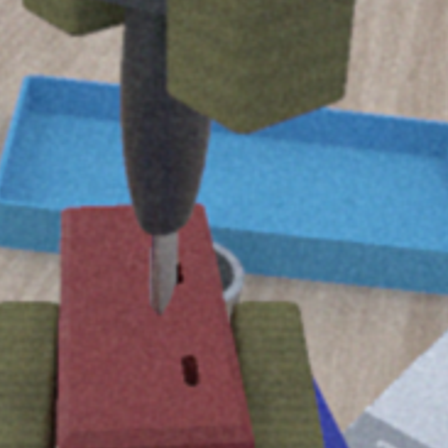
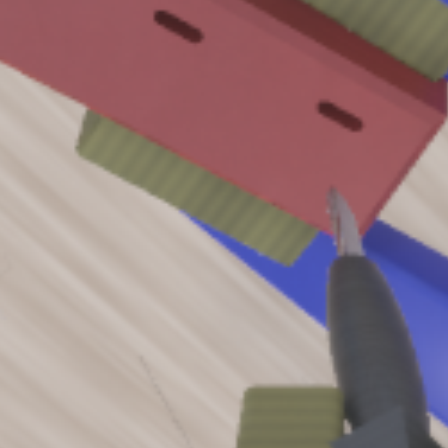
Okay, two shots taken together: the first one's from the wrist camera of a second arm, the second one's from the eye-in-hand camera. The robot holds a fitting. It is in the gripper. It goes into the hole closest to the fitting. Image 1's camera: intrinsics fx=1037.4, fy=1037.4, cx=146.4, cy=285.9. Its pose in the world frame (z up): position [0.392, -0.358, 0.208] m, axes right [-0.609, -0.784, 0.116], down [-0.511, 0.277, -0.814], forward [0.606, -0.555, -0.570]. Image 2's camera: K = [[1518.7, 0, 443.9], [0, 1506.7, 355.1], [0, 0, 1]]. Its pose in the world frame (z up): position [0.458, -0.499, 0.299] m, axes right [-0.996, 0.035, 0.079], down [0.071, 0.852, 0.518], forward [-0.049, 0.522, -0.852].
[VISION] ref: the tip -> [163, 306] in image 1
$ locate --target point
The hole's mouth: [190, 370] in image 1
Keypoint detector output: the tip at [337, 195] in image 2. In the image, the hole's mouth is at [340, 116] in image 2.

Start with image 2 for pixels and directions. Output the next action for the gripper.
Swing the fitting's rear end 12 deg left and 6 deg towards the camera, pivoting on its tip. Twist it 27 deg counterclockwise, as seen from its rear end. Move the fitting 1 mm left and 4 mm towards the camera. Then slide it straight in.
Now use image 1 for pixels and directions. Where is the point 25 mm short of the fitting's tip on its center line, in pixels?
[166, 132]
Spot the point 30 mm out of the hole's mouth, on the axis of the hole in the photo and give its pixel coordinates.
[196, 147]
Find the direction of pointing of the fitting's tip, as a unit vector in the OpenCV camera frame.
[0.00, 0.67, 0.74]
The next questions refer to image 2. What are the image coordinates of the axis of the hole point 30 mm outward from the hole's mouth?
[324, 250]
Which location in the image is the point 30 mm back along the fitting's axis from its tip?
[378, 374]
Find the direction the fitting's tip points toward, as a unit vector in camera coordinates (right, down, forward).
[-0.19, -0.69, 0.70]
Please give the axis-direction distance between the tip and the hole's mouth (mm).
11 mm
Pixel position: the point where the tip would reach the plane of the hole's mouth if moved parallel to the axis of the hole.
[342, 147]
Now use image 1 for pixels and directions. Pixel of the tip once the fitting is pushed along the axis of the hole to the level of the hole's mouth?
[163, 384]
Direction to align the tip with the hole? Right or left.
right
